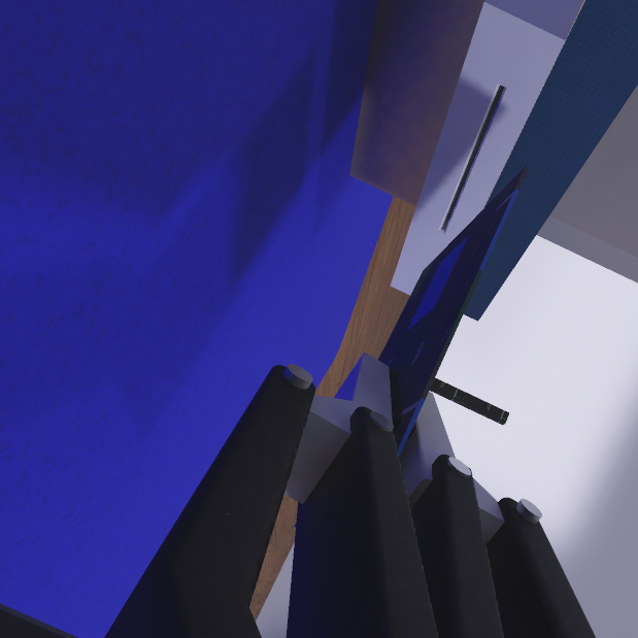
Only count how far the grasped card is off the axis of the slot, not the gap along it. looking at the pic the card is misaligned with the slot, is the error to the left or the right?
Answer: to the right
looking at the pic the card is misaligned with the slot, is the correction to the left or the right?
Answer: to the left
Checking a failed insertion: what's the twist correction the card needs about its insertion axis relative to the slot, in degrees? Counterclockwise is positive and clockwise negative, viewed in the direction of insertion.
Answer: 14°
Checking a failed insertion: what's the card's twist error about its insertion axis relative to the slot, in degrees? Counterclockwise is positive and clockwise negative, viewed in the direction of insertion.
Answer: -14°
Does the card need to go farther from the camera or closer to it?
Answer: Closer to the camera, by 4 mm.
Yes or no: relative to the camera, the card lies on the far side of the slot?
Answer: Yes
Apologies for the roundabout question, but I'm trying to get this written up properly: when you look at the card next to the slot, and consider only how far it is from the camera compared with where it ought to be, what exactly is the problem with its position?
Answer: It's too far from the camera
